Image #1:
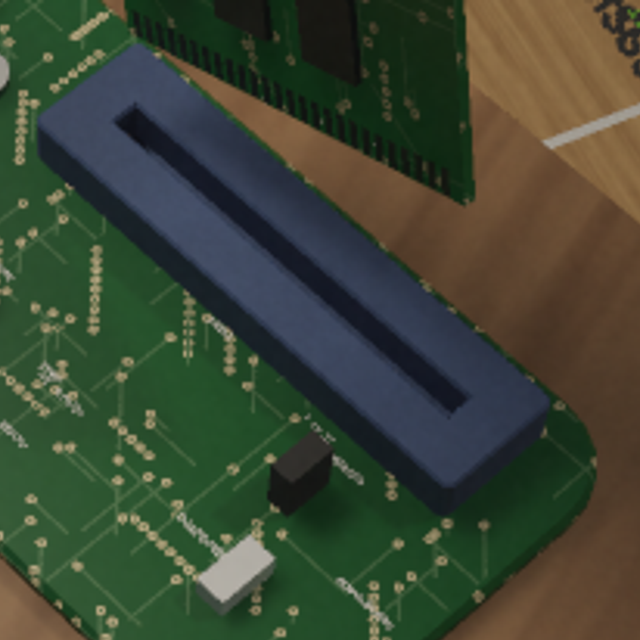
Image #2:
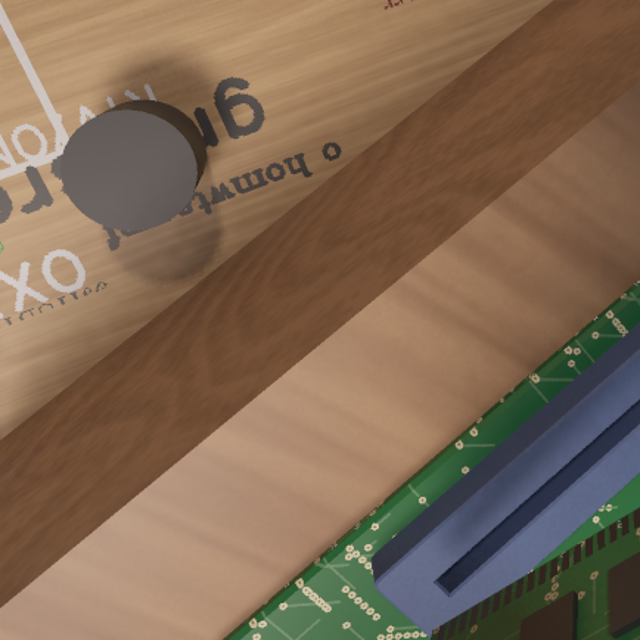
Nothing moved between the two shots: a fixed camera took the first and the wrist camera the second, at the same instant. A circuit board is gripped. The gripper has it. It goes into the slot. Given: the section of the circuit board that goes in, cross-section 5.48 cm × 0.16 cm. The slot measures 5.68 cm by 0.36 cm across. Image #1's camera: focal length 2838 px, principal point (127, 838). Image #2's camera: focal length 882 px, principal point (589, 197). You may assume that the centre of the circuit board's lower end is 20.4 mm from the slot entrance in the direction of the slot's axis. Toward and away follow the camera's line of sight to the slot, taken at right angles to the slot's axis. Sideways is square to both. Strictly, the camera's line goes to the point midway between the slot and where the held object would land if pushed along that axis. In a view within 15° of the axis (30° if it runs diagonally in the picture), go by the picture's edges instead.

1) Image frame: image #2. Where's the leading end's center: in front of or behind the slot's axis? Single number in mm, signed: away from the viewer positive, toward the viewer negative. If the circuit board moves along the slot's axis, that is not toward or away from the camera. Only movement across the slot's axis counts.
-3
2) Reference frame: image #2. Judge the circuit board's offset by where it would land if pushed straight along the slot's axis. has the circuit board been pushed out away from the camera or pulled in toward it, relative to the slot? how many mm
pulled in toward the camera, 3 mm
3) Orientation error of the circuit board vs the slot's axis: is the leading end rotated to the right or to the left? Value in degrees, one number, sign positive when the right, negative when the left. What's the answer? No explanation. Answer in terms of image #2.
+20
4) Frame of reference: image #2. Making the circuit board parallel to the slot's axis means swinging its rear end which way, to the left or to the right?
right
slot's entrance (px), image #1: (288, 256)
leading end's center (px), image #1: (294, 113)
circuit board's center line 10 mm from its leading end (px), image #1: (285, 38)
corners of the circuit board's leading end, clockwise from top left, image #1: (133, 36), (142, 30), (470, 198), (460, 205)
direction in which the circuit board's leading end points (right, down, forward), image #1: [0.14, 0.65, 0.75]
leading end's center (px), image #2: (589, 541)
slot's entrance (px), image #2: (579, 467)
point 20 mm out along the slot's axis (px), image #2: (623, 534)
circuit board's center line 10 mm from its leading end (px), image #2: (589, 594)
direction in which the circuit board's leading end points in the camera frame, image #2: [0.00, -0.31, 0.95]
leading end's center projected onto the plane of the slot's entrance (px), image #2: (548, 471)
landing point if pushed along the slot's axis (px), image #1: (283, 220)
